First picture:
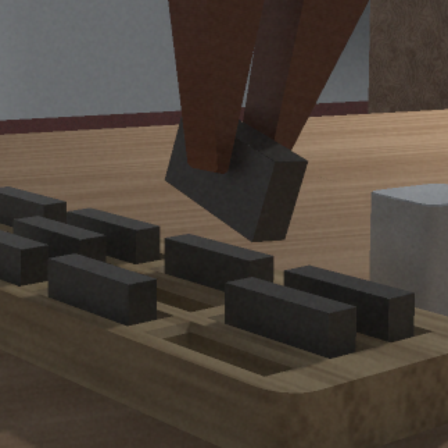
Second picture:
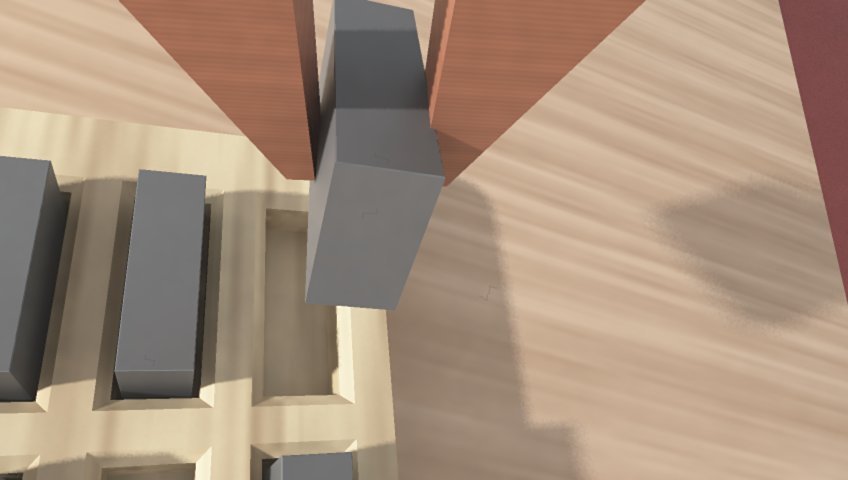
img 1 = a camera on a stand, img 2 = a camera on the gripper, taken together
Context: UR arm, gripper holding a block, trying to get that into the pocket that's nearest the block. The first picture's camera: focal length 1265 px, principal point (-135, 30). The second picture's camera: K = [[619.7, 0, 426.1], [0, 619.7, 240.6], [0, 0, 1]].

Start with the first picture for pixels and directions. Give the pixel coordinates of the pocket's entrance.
(225, 347)
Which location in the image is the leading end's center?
(222, 209)
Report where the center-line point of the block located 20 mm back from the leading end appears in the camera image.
(243, 133)
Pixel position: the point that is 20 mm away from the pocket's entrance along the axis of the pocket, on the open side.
(225, 265)
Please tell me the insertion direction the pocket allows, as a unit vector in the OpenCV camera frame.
[0.01, 1.00, 0.07]
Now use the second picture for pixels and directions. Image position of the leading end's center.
(348, 207)
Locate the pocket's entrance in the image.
(303, 292)
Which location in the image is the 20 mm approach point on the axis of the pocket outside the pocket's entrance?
(326, 243)
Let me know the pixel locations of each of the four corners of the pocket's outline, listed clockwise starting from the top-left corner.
(267, 202), (335, 208), (342, 392), (264, 393)
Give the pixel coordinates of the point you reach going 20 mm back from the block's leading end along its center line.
(381, 73)
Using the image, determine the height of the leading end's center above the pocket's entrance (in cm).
3.34 cm
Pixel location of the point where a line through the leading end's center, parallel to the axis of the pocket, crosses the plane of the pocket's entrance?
(302, 300)
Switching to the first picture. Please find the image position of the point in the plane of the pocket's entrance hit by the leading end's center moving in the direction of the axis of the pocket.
(220, 345)
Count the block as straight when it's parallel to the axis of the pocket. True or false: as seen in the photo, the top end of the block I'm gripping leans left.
False
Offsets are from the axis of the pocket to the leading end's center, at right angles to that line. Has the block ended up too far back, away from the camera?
Yes
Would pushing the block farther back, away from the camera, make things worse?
Yes
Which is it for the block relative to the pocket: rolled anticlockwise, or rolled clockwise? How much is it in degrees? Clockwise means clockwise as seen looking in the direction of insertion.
Clockwise, 5.0°
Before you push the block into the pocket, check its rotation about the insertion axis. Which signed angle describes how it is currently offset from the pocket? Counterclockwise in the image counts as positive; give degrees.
-5.0°
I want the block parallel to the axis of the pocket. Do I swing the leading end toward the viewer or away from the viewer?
Toward
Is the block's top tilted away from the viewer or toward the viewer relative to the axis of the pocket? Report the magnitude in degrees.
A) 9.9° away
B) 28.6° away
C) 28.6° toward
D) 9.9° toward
D
